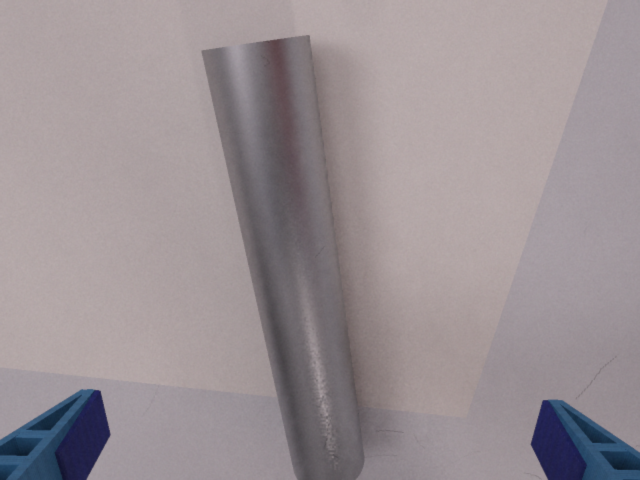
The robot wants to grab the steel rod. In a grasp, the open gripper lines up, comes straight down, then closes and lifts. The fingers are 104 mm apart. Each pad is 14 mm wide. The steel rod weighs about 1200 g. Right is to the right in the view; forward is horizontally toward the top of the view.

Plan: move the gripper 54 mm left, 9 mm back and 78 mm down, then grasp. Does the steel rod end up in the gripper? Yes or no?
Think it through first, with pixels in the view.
Open fingertips: (61, 283) and (317, 288)
Their height above the table: 9 mm
Way in: a finger hits the steel rod at (316, 338).
Answer: No
